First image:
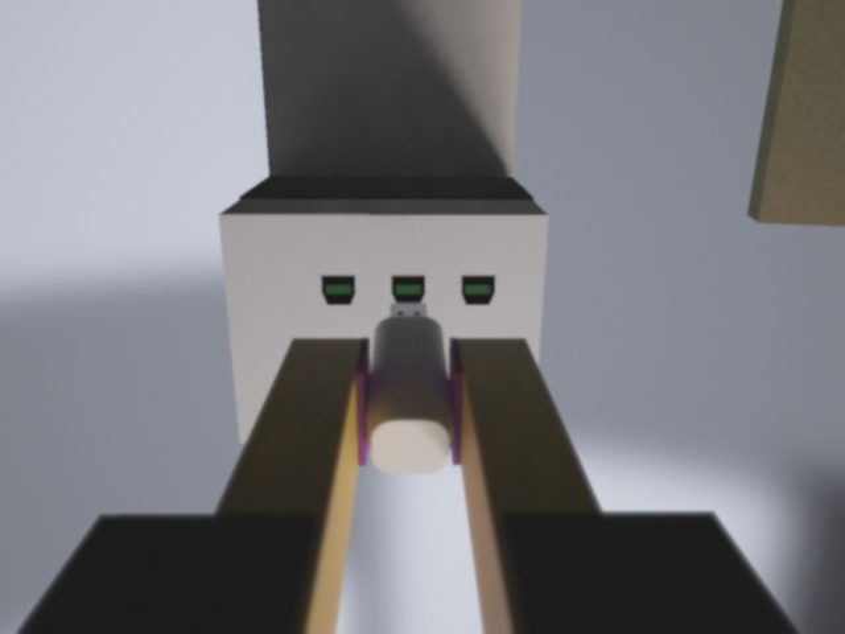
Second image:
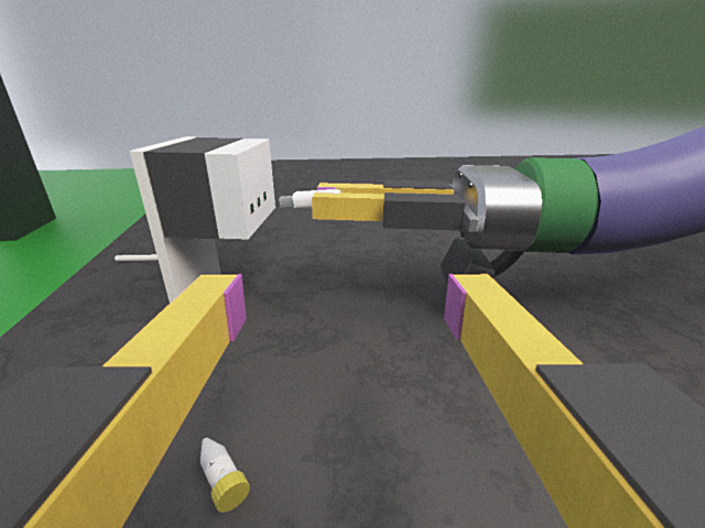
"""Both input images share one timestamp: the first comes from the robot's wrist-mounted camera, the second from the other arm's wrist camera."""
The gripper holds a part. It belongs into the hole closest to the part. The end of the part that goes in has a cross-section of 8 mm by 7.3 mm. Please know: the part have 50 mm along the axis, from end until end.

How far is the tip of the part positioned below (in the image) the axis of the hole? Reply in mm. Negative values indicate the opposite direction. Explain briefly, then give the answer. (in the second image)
Tip at (280, 201), hole at (258, 201)
Gap along the axis ≈ 18.6 mm
Pushed straight in, it lands at (258, 201)
Its miss has a component of 0.8 px toward the top of the picture
Scale that way ≈ 1.22 px/mm
Offset = 0.8 / 1.22 = 0.7 mm
Final answer: -0.7
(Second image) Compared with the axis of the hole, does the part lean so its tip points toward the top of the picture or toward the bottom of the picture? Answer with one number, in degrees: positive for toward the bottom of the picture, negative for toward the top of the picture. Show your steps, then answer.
Tip at (280, 201)
20 mm back along its center line: (304, 200)
If it were straight, that would be at (304, 202)
The difference has a component of 2.3 px toward the top of the picture
At about 1.24 px/mm, that's 2.3 / 1.24 = 1.9 mm
Its tail end leans asin(1.9 / 20) = 5° that way, so its tip points toward the bottom of the picture
Final answer: 5
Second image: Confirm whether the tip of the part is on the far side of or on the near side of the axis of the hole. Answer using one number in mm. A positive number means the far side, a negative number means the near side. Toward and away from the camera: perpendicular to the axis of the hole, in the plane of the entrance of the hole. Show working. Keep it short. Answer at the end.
The second image: tip at (280, 201), hole at (258, 201)
The first image: tip at (408, 317), hole at (408, 290)
Let g be the gap along the axis, d the offset away from the second image's camera, and s the offset downward in the second image
s ≈ -0.7 mm
In the second image it looks 17.6 mm out along the axis: 0.95 g + 0.31 d = 17.6
In the first image it looks 0.0 mm across the axis (right is positive): -0.96 d + 0.29 s = 0.0
Solving: g = 18.6 mm, d = -0.2 mm
Final answer: -0.2
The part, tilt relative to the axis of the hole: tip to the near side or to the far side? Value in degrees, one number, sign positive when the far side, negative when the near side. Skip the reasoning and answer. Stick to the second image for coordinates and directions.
2
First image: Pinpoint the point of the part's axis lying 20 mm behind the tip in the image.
(408, 359)
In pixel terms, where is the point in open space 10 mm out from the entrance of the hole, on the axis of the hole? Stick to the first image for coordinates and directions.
(408, 302)
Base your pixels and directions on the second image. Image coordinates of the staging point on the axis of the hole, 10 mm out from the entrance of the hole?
(270, 202)
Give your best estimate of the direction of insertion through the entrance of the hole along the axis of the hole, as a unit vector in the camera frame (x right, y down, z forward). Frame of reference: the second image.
[-1.00, -0.04, 0.05]
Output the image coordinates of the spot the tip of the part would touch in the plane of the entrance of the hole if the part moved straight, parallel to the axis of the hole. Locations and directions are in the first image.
(408, 293)
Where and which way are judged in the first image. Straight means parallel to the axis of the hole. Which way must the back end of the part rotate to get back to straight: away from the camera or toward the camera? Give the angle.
Toward the camera, 6°
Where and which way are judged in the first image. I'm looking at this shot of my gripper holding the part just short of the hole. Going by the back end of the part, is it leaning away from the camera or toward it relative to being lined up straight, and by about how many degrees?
Away from the camera, 6°
